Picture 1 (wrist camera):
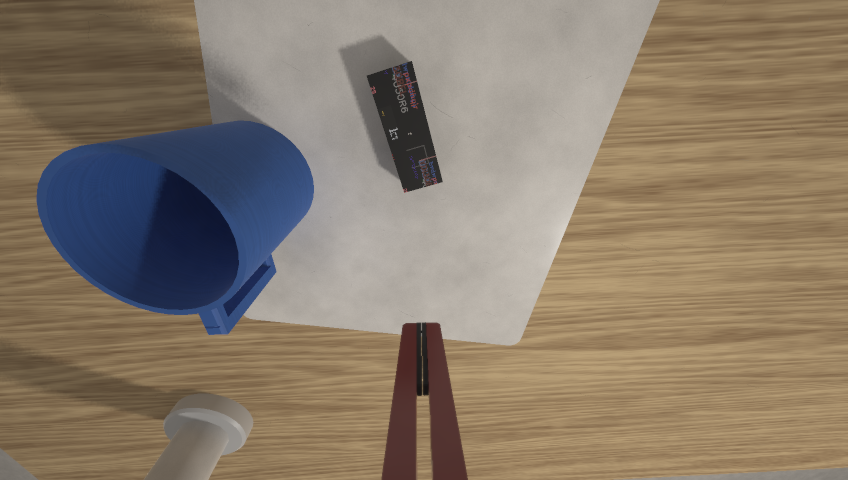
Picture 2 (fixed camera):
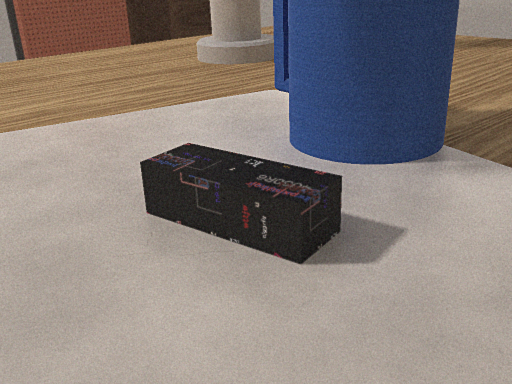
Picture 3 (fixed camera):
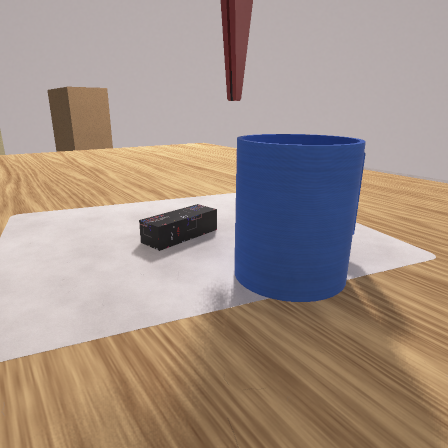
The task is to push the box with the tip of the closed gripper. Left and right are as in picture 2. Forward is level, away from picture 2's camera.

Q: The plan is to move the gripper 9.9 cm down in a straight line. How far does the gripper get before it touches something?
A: All the way
